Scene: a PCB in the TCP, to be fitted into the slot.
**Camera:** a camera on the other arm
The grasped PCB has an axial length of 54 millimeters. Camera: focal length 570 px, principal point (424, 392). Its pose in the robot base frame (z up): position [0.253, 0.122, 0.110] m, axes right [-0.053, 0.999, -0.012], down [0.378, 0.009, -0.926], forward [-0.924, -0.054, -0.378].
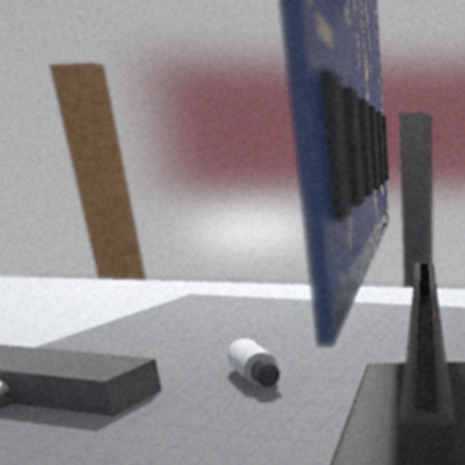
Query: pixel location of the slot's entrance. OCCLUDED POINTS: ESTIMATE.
(425, 302)
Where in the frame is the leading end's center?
(369, 258)
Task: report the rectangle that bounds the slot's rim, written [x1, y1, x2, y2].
[415, 263, 438, 404]
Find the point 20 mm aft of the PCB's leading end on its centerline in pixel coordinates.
(359, 118)
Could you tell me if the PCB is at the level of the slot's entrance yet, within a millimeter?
No
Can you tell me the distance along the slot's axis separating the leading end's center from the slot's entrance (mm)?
6.3
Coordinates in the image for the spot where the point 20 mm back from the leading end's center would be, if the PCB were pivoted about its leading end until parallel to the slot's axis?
(362, 119)
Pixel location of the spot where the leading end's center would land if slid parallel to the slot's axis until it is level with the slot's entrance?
(371, 297)
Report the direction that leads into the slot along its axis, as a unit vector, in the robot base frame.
[0.03, 0.00, -1.00]
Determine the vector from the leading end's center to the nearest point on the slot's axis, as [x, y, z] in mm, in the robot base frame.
[4.0, 9.0, 0.1]
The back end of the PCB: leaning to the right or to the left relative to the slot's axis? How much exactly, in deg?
0.9 degrees left
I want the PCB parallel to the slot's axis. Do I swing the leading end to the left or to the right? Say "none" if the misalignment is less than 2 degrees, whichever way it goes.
none
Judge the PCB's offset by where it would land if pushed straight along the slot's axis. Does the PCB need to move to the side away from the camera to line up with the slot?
No
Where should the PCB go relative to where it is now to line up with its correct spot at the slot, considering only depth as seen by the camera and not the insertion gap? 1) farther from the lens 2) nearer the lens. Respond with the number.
2
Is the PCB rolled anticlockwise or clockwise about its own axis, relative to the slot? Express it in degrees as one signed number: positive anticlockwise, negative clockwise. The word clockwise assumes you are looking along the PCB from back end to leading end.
0.0
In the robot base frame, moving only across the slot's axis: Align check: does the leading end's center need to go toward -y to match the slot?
No
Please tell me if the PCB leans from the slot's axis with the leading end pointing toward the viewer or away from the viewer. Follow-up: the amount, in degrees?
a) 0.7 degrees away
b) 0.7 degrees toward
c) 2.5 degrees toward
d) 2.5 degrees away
d
